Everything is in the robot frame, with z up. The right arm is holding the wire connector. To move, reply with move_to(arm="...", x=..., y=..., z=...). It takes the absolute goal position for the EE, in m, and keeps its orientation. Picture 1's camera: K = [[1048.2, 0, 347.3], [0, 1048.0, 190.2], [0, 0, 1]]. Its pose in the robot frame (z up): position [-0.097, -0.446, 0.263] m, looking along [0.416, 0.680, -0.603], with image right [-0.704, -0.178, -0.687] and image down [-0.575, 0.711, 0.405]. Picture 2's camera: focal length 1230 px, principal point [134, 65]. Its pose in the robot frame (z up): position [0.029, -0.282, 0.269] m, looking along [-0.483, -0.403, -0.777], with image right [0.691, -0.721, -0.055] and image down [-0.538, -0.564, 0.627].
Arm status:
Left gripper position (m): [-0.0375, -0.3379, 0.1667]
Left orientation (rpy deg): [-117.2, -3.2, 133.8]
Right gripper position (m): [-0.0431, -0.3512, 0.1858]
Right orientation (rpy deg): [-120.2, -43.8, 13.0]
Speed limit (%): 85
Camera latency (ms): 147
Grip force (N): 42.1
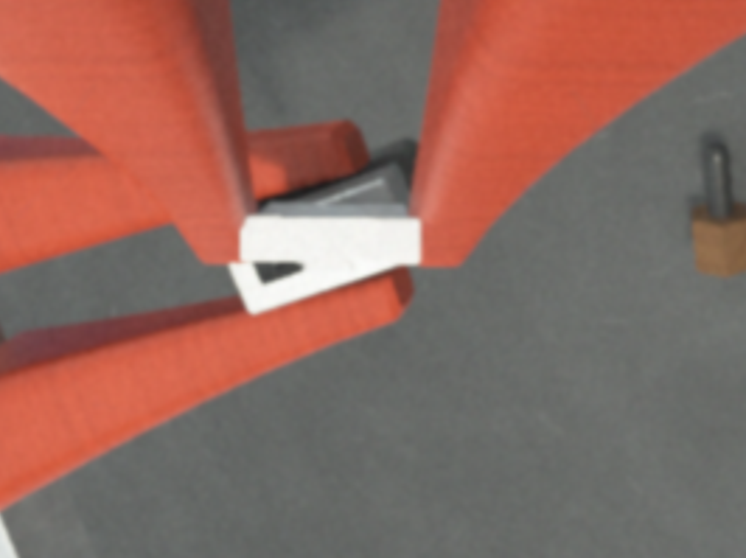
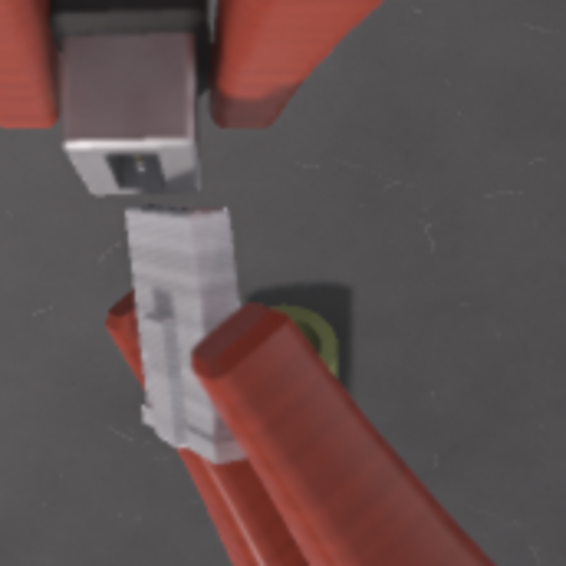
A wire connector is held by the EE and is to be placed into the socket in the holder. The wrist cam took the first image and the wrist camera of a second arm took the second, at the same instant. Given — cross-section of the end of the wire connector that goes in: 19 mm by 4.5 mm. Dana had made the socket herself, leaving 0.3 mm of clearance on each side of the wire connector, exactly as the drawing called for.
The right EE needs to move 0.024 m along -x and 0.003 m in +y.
move_to(arm="right", x=-0.0671, y=-0.3482, z=0.1858)
